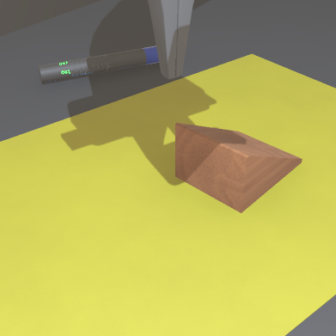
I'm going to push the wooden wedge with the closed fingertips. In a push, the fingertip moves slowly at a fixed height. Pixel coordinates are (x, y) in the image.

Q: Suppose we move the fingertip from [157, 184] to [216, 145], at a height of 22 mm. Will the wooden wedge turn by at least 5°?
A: Yes
